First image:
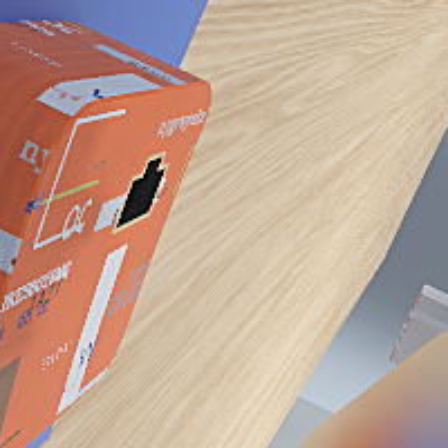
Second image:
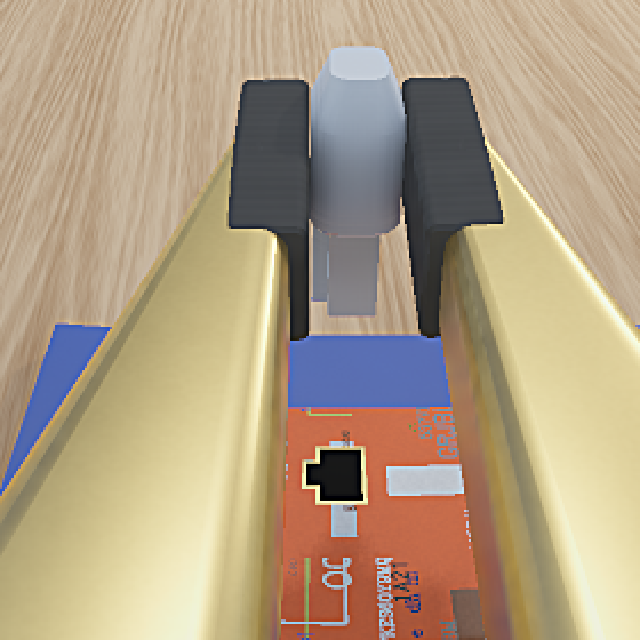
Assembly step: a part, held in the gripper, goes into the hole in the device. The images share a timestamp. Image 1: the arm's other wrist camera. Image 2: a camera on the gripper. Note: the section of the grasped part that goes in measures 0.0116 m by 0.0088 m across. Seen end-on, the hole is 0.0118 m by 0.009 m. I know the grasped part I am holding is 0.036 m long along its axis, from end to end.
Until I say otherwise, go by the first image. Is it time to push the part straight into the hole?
Yes. It's lined up and straight, so guide it straight in.
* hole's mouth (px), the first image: (141, 197)
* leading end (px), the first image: (405, 324)
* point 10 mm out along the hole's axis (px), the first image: (205, 228)
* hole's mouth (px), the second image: (340, 474)
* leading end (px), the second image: (350, 292)
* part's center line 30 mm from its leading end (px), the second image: (357, 106)
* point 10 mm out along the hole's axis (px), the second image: (343, 434)
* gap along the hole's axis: 39.4 mm
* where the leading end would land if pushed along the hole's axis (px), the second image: (341, 475)
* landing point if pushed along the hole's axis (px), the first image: (140, 197)
